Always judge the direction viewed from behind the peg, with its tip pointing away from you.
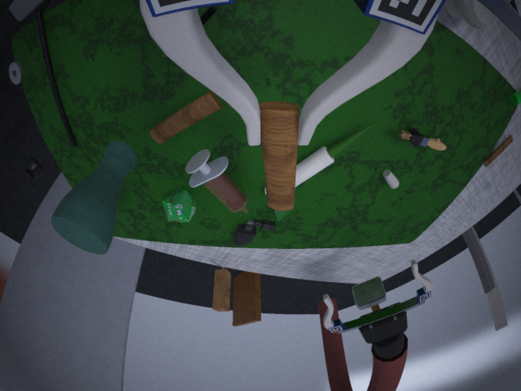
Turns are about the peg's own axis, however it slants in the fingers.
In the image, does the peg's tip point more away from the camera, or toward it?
away
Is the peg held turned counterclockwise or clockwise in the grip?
clockwise
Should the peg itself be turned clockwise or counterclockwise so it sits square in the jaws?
counterclockwise
